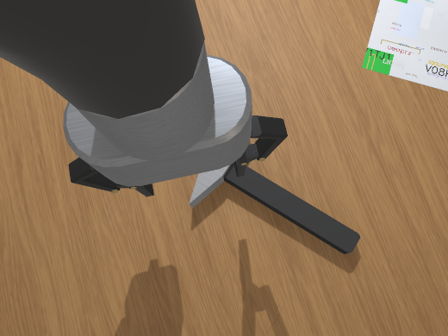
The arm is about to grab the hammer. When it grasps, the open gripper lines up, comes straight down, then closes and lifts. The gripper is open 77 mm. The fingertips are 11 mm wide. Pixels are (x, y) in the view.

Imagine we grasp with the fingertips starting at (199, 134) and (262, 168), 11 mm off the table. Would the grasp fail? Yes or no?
No
